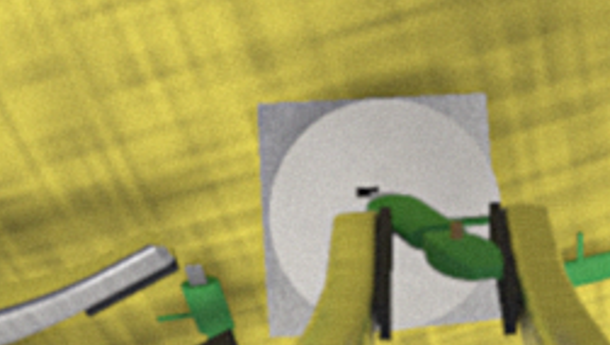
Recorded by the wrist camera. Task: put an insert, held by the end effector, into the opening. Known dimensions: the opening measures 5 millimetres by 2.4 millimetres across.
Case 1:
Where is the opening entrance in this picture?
(367,192)

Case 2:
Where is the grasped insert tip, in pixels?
(381,196)

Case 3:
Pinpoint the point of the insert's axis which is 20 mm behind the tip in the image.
(424,228)

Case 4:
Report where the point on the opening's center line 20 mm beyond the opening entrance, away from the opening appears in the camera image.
(377,190)

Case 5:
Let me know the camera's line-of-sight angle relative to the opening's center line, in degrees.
6

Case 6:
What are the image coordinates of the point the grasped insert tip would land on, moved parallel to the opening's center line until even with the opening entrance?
(367,197)

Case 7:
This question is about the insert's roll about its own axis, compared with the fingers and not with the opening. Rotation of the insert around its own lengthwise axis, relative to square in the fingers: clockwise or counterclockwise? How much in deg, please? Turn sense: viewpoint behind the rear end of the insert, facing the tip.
Hard to tell from this view: somewhere between 14 deg clockwise and 14 deg counterclockwise. I'd look again from closer, or from another side.

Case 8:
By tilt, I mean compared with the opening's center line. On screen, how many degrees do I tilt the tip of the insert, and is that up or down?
16°, down

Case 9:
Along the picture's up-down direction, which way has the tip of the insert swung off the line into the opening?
Upward

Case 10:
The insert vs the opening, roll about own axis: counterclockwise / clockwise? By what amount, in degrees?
Hard to tell from this view: somewhere between 11 deg clockwise and 18 deg counterclockwise. A closer look or another angle would help.

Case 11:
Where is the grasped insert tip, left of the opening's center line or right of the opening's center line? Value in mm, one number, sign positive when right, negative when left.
+0.1

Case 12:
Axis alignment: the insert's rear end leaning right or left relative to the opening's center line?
right

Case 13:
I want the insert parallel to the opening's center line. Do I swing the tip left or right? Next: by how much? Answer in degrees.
14 deg right

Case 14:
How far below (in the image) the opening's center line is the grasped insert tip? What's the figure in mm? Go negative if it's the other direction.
+1.2

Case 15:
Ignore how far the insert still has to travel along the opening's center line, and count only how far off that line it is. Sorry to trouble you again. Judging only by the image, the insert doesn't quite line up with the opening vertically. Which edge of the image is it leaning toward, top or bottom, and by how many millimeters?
Bottom, 1.2 mm
